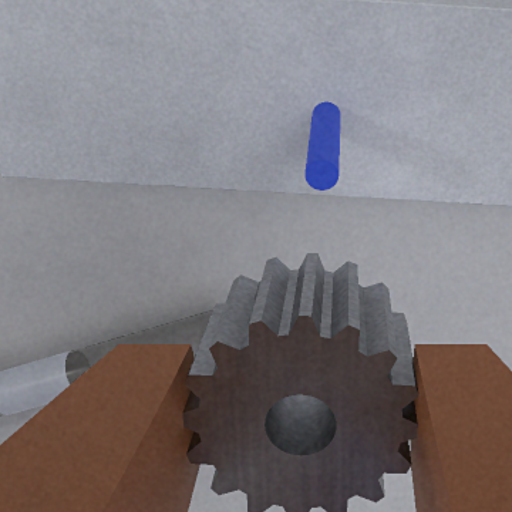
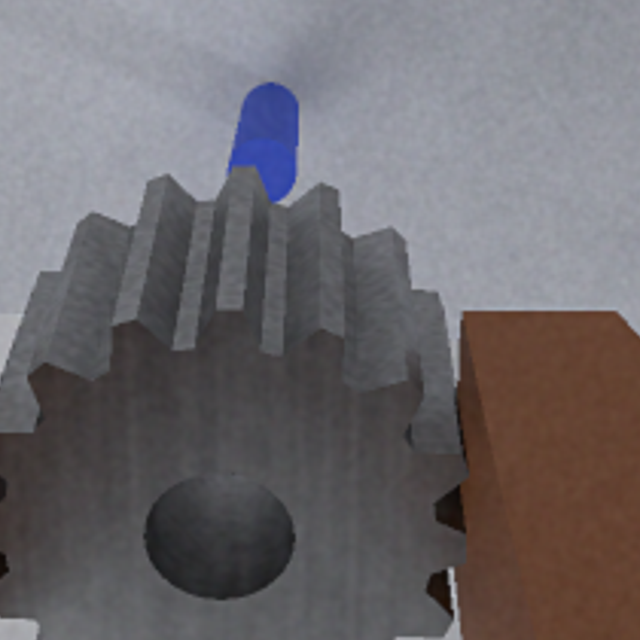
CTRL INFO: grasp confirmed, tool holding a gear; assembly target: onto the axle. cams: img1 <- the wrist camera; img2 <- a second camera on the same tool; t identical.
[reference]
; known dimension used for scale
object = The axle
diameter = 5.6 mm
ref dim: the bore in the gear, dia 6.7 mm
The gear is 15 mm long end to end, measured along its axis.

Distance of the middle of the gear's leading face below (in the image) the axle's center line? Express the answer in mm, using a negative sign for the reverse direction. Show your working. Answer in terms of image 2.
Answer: Leading end at (236, 363), axle at (262, 172)
Gap along the axis ≈ 44.2 mm
Pushed straight on, it lands at (262, 174)
Its miss has a component of 2.3 px toward the bottom of the picture
Scale that way ≈ 12.07 px/mm
Offset = 2.3 / 12.07 = 0.2 mm
Answer: 0.2

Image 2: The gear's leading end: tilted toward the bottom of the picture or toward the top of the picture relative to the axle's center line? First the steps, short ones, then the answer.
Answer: Leading end at (236, 363)
10 mm back along its center line: (225, 471)
If it were straight, that would be at (226, 436)
The difference has a component of 36.9 px toward the bottom of the picture
At about 20.04 px/mm, that's 36.9 / 20.04 = 1.8 mm
Its back end leans asin(1.8 / 10) = 10° that way, so its leading end points toward the top of the picture
Answer: up

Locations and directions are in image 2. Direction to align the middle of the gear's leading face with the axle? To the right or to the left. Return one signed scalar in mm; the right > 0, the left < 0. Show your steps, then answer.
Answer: Leading end at (236, 363), axle at (262, 172)
Gap along the axis ≈ 44.2 mm
Pushed straight on, it lands at (262, 174)
Its miss has a component of 0.1 px to the left
Scale that way ≈ 12.37 px/mm
Offset = 0.1 / 12.37 = 0.0 mm
Answer: 0.0
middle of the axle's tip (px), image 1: (321, 175)
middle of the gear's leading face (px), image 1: (308, 347)
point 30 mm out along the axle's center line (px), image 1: (313, 277)
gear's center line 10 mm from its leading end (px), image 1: (303, 396)
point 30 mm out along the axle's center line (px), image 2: (247, 281)
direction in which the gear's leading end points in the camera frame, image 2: [0.00, -0.35, 0.94]
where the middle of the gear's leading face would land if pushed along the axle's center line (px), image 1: (321, 174)

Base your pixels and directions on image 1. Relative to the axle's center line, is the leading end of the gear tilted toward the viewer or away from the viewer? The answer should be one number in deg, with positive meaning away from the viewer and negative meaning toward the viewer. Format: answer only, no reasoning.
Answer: 11

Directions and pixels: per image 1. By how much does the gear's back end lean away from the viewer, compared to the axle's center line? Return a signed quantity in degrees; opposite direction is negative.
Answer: -11
